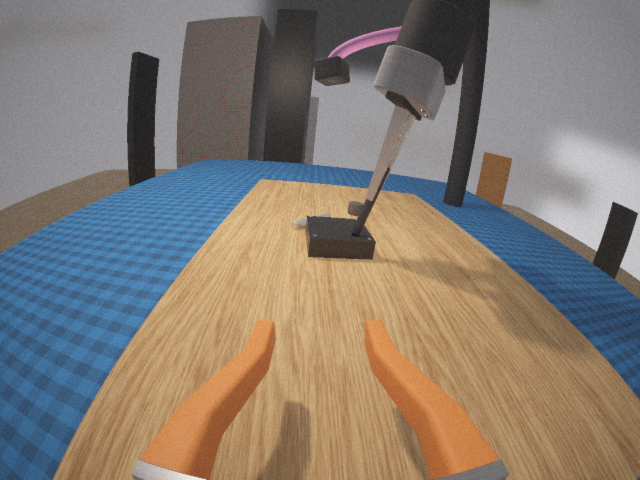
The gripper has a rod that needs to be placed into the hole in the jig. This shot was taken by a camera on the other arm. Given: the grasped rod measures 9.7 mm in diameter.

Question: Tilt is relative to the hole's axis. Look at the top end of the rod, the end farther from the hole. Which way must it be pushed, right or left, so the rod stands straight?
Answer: Left
